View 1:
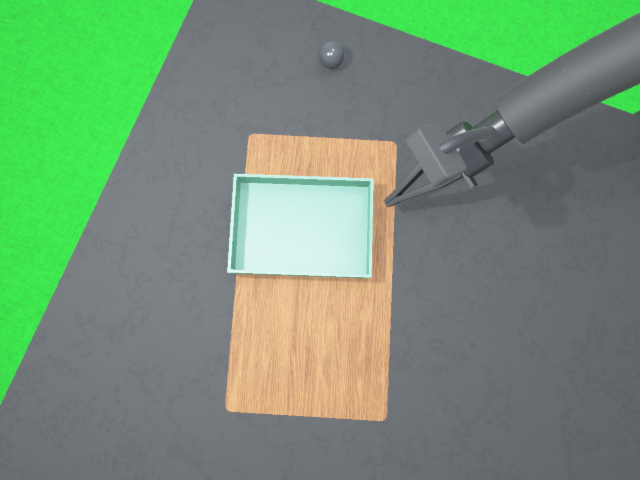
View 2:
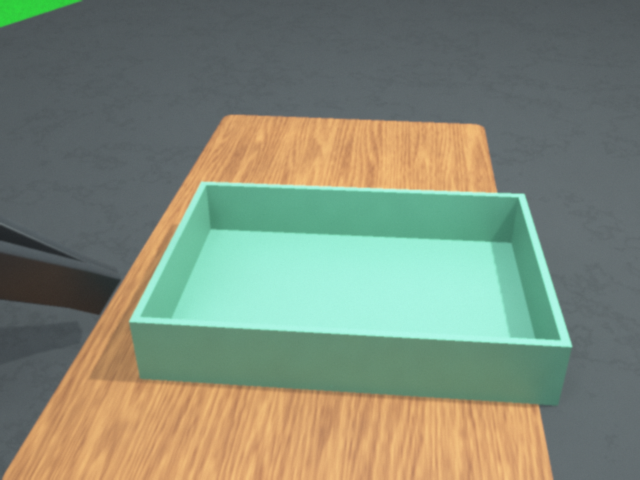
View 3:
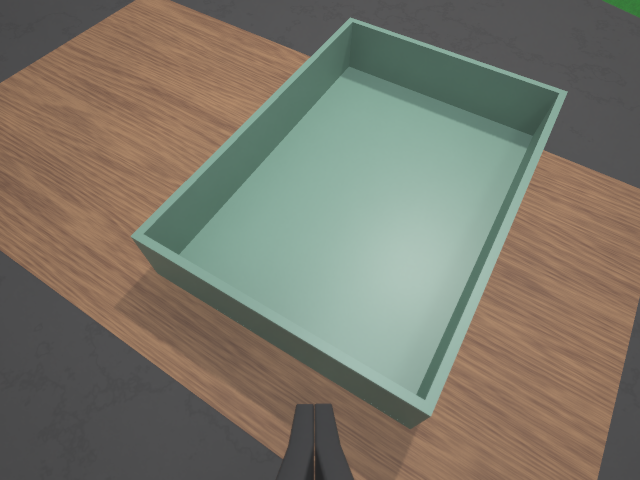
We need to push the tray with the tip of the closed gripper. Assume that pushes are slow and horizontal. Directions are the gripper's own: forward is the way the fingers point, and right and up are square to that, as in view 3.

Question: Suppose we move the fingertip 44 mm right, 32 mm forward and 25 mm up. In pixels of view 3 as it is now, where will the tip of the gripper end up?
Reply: (415, 323)

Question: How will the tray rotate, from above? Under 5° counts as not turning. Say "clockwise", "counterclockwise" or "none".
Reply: counterclockwise
